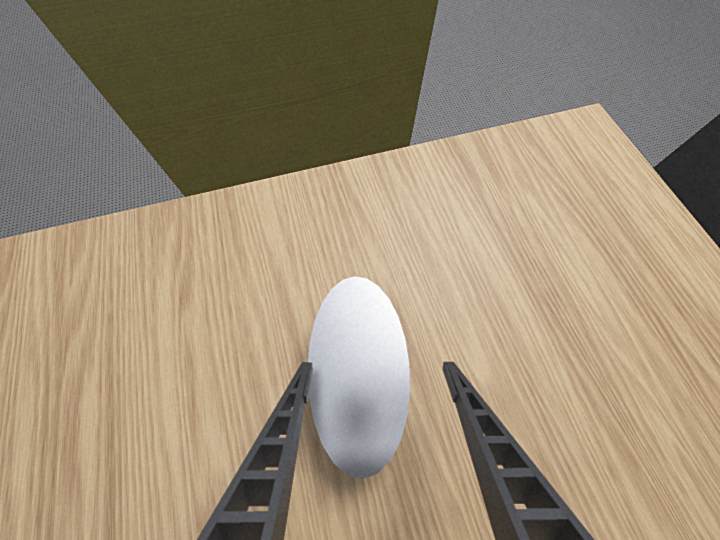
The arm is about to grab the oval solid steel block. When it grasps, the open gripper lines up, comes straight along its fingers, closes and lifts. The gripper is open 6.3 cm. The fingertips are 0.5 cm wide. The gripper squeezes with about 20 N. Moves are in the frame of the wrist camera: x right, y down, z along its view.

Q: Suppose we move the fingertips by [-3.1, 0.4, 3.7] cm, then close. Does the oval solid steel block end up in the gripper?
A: No

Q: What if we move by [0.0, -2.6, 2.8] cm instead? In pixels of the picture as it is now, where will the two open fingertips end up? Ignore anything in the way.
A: [319, 304] and [429, 304]

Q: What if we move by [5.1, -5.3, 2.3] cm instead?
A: [411, 258] and [524, 258]

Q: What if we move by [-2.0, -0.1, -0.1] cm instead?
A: [271, 364] and [402, 363]
